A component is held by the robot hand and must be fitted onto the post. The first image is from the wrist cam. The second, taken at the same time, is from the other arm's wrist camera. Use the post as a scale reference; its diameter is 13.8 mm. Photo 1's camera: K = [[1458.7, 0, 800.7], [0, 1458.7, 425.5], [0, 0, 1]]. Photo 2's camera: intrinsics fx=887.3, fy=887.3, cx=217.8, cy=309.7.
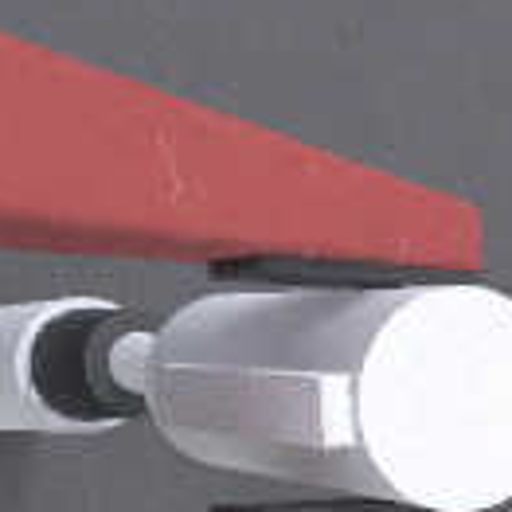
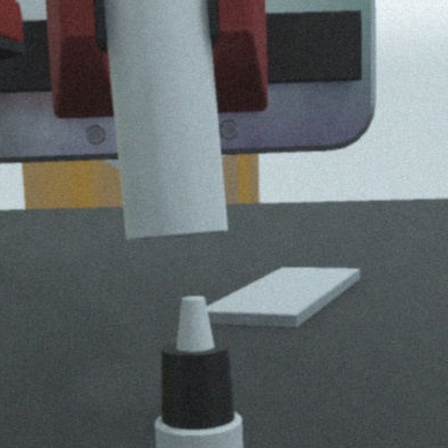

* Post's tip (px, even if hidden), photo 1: (177, 360)
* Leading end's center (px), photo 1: (232, 380)
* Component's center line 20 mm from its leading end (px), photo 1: (311, 386)
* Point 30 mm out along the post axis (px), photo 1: (323, 353)
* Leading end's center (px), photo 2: (177, 236)
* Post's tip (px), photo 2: (193, 298)
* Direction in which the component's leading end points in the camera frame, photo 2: [0.09, 0.99, 0.07]
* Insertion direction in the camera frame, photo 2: [0.04, 0.98, 0.19]
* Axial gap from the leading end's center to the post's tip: 11.4 mm
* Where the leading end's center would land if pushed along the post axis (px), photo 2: (180, 299)
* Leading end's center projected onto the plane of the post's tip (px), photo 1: (181, 381)

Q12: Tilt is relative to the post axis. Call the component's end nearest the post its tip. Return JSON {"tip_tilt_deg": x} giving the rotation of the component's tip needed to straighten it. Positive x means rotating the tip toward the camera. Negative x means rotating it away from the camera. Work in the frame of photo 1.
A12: {"tip_tilt_deg": 7}

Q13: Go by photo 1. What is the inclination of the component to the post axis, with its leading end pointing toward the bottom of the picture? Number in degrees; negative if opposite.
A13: -2

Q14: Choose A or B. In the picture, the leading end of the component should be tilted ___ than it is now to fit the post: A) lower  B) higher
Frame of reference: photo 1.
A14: A

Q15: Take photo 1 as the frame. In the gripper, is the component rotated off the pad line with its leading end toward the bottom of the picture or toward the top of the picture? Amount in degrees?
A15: 3° up

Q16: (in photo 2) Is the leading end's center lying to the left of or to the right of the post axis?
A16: Left
